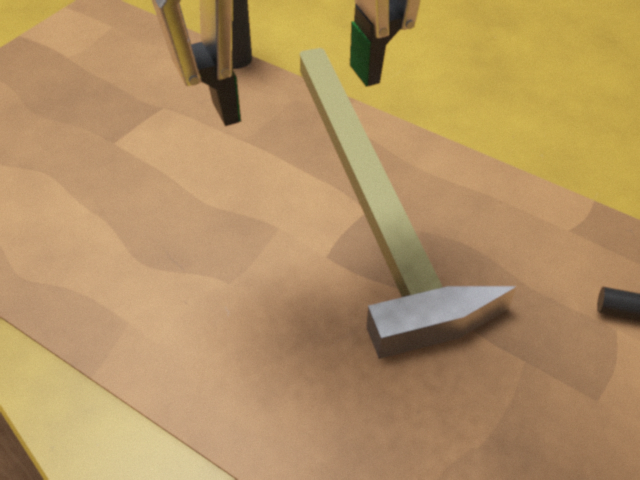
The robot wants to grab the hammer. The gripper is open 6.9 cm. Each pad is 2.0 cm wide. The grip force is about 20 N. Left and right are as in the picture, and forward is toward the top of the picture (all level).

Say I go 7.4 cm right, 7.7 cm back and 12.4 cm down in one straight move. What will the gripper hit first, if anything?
The hammer
